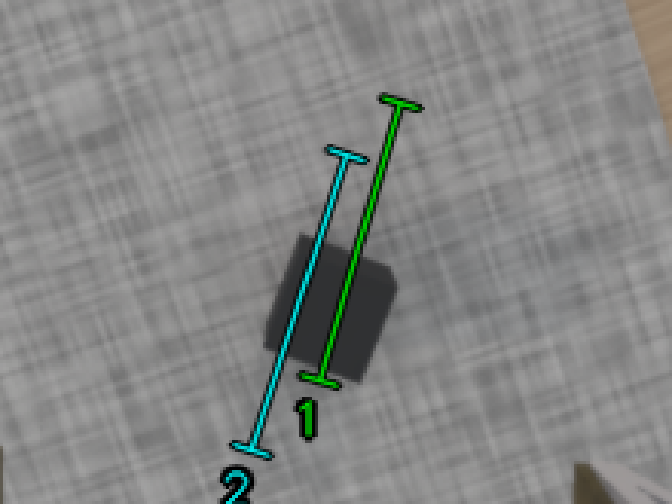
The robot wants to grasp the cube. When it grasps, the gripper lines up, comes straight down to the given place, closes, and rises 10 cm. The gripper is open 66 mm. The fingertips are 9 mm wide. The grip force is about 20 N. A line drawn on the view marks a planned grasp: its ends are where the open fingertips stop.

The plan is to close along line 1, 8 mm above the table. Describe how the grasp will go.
It's held firmly, and lifts cleanly.
